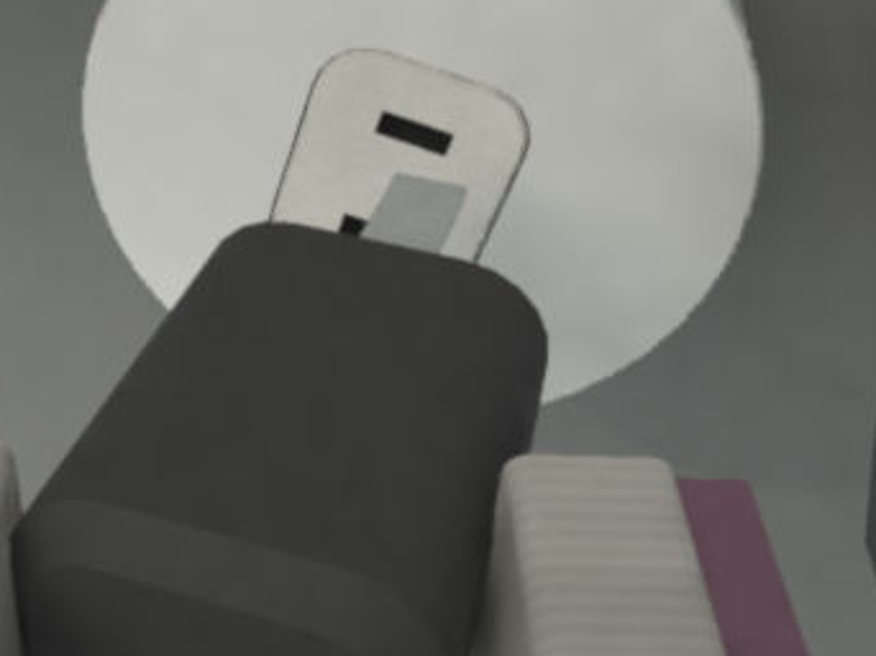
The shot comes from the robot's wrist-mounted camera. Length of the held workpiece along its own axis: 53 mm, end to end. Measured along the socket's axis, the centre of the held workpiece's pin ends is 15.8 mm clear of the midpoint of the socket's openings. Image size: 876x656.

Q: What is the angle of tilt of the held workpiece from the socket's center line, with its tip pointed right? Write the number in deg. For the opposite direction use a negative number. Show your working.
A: Tip at (424, 245)
30 mm back along its center line: (322, 455)
If it were straight, that would be at (388, 477)
The difference has a component of 69.5 px left
At about 13.82 px/mm, that's 69.5 / 13.82 = 5.0 mm
Its rear end leans asin(5.0 / 30) = 10° that way, so its tip points right
Answer: +10

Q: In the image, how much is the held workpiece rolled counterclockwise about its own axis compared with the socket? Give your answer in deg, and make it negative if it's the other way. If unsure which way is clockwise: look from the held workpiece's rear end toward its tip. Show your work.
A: Across its tip, its midline runs from (390, 238) to (458, 253)
Matched to the socket, that would run from (391, 231) to (456, 260)
So it's rolled about 14° counterclockwise
Answer: +14

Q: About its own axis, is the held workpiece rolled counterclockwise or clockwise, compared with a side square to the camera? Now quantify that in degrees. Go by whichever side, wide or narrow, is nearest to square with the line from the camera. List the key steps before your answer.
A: Across its tip, its midline runs from (390, 238) to (458, 253)
Square to the camera, that would run from (392, 230) to (455, 261)
So it's rolled about 16° counterclockwise
Answer: 16° counterclockwise

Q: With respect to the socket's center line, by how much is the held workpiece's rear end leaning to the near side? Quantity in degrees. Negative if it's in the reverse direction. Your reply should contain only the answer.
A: +1

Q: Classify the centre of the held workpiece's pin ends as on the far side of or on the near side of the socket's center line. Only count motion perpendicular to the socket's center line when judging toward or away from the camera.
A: near side

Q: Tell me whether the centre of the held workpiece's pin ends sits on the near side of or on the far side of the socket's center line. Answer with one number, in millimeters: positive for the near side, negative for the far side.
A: +4.1

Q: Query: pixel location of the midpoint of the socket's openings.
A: (393, 185)

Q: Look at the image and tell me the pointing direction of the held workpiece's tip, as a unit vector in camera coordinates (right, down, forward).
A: [0.31, -0.55, 0.77]

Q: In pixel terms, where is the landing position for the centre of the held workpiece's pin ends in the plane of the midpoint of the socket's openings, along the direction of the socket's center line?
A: (437, 157)
